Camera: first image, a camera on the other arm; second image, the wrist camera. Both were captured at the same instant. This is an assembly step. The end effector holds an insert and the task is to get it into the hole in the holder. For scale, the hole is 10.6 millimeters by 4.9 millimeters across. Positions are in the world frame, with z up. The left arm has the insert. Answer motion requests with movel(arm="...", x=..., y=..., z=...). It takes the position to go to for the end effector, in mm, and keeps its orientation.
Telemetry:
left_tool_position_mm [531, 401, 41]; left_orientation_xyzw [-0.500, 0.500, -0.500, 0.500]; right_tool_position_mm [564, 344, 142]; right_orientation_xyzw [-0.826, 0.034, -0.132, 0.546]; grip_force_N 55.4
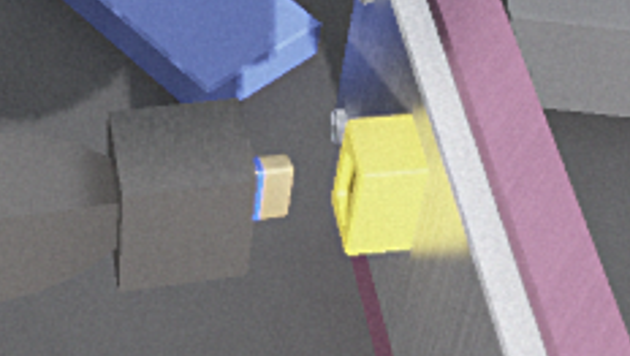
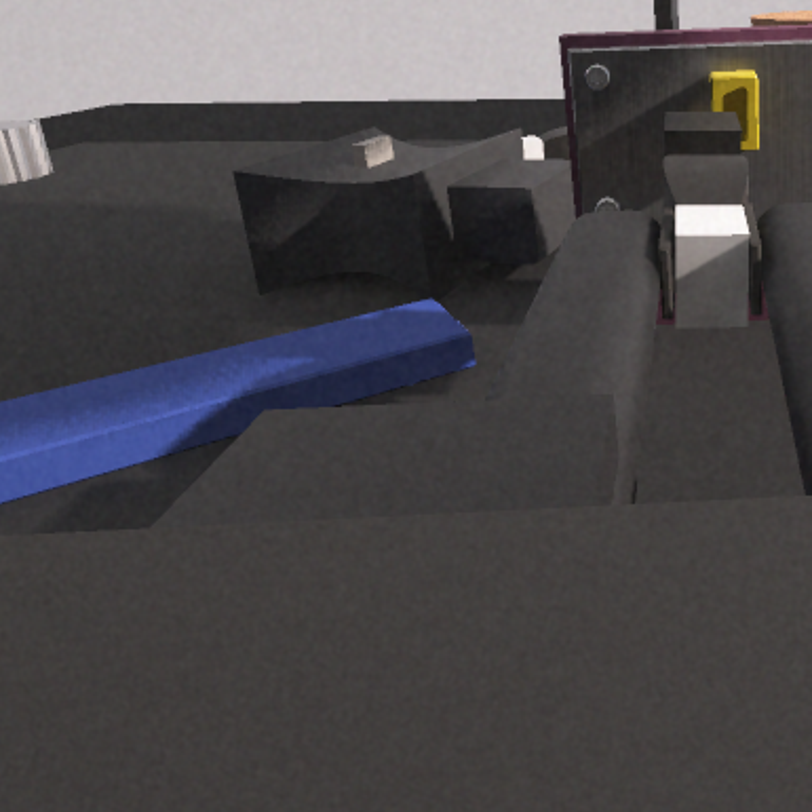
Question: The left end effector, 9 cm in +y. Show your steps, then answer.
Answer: Now at [531, 401, 41]
Move by [0, 90, 0]
x: 531 + 0 = 531
y: 401 + 90 = 491
z: 41 + 0 = 41
So: movel(arm="left", x=531, y=491, z=41)
